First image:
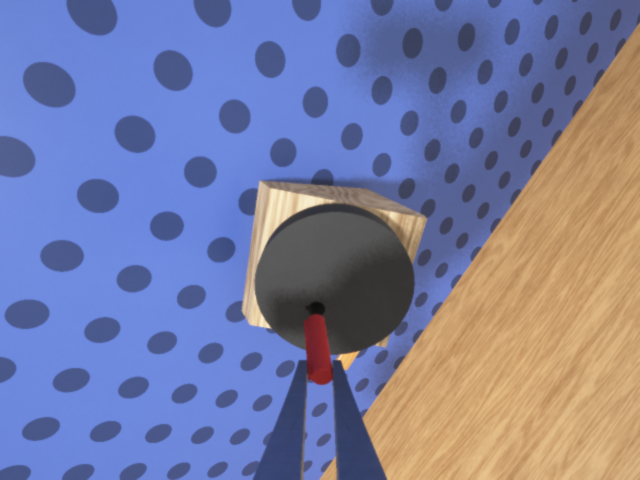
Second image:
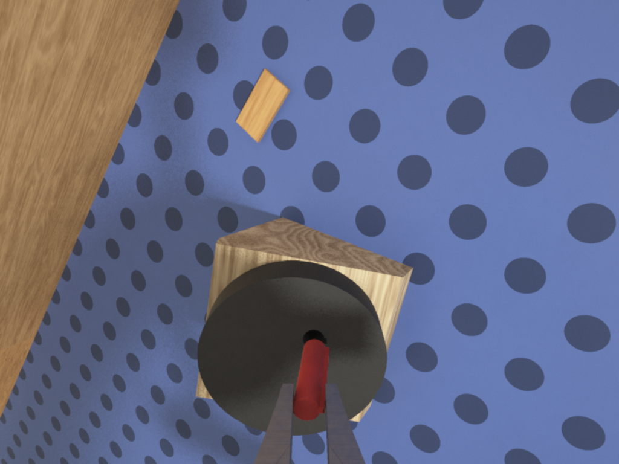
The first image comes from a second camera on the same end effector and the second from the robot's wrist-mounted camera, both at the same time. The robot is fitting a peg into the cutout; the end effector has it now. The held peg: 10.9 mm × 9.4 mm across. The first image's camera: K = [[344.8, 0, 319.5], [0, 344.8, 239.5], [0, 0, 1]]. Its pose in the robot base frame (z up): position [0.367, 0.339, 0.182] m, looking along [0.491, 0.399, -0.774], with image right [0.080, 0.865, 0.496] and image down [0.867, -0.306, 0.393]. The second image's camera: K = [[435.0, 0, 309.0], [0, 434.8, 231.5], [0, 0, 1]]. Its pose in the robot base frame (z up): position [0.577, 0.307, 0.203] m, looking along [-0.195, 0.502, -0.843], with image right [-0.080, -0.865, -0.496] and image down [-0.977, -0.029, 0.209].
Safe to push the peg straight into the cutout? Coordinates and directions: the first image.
No. Swing the peg's rear end 5 deg left and 4 deg toward the camera, pivoting on its tip. Roll it 11 deg clockwise, as seen from its rear end. Move the peg 2 mm toward the camera. Then guide it straight in.
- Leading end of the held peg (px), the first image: (315, 321)
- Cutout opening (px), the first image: (316, 309)
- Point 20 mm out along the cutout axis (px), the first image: (316, 331)
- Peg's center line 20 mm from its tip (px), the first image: (319, 347)
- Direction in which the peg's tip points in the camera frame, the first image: [-0.09, -0.41, 0.91]
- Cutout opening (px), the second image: (313, 339)
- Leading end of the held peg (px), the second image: (314, 348)
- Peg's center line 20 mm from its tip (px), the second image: (310, 377)
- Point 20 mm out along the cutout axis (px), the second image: (314, 368)
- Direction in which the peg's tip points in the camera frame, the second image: [0.09, -0.28, 0.95]
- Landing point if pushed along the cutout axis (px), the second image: (314, 336)
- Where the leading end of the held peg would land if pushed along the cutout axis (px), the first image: (315, 311)
